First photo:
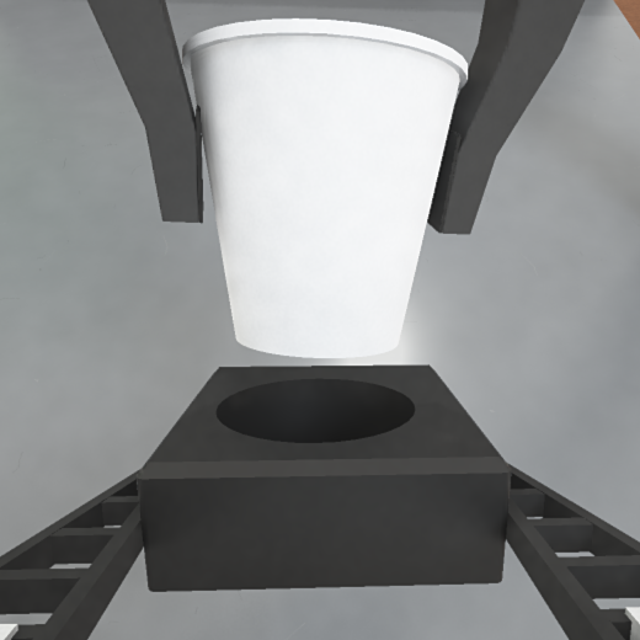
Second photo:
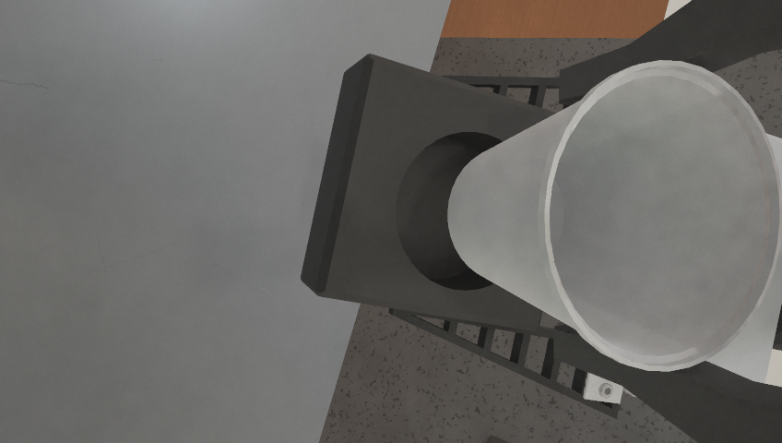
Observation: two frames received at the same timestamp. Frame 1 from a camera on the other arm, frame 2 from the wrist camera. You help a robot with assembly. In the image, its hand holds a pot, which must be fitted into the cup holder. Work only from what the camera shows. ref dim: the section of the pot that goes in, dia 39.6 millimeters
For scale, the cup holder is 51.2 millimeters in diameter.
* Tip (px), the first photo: (317, 338)
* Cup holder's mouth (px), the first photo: (316, 405)
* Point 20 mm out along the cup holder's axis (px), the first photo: (315, 329)
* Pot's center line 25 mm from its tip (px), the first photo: (321, 233)
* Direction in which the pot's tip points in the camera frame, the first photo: [-0.05, 0.96, 0.27]
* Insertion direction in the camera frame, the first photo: [0.00, 0.97, 0.25]
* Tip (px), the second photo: (508, 214)
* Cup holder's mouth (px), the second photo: (470, 211)
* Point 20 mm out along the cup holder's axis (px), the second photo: (502, 214)
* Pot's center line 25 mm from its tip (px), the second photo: (562, 215)
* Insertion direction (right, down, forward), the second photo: [-0.33, -0.07, 0.94]
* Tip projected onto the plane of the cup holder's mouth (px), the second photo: (478, 211)
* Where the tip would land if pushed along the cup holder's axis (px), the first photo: (318, 408)
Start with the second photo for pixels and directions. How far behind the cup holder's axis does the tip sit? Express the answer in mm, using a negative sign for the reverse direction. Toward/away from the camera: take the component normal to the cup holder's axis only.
3.0
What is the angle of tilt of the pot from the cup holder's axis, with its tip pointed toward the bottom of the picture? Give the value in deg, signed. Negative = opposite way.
2
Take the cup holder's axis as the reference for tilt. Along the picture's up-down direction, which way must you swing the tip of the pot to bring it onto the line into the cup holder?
Upward
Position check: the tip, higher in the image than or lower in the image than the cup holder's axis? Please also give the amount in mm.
0.3 mm higher
